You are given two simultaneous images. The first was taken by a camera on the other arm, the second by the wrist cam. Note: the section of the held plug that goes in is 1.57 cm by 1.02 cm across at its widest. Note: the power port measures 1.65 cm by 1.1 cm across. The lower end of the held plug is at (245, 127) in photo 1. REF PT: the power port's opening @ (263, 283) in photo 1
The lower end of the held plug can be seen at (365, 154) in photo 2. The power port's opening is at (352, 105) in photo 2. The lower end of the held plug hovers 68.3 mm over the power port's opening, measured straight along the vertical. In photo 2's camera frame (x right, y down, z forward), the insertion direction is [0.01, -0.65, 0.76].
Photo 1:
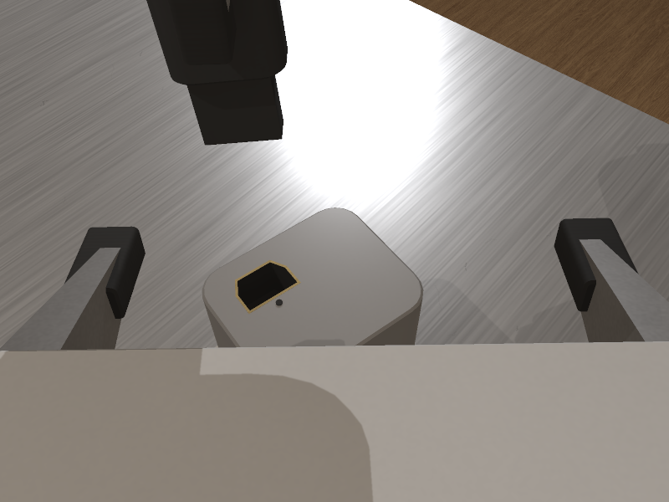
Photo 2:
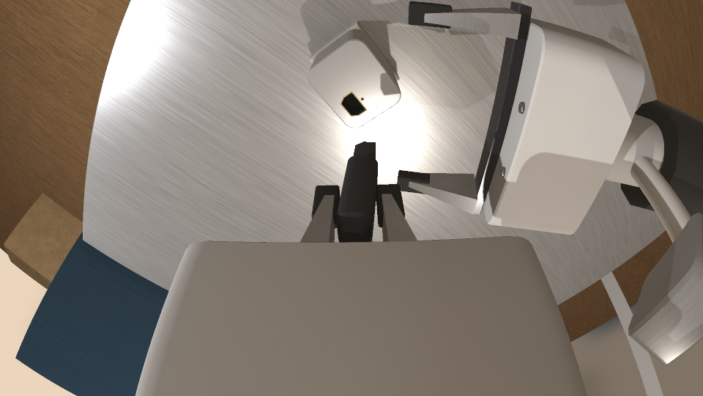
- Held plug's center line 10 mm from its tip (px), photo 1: (235, 86)
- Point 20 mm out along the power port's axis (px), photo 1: (256, 242)
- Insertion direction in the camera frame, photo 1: [0.01, 0.60, 0.80]
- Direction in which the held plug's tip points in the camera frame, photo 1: [0.10, 0.68, 0.73]
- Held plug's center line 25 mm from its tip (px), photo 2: (360, 188)
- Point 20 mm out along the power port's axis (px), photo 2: (352, 118)
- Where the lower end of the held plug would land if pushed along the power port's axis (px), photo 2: (363, 100)
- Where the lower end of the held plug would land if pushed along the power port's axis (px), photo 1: (274, 304)
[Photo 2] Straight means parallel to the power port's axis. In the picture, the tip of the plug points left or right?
right
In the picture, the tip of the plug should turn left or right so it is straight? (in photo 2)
left
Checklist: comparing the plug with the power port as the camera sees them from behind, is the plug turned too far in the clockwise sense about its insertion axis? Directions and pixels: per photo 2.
Yes
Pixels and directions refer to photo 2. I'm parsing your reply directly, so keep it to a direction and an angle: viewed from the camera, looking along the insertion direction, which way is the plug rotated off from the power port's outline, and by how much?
clockwise 36°
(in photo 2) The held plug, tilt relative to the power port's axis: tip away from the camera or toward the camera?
Toward
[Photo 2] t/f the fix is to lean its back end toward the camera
true
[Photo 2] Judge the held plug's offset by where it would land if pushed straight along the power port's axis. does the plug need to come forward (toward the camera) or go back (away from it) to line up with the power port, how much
back, 3.4 mm
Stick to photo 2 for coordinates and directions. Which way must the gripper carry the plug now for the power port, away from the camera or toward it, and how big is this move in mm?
Away from the camera, 3.4 mm.
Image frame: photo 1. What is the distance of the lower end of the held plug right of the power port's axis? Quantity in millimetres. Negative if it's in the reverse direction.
2.0
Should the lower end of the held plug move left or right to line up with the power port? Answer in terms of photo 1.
Left
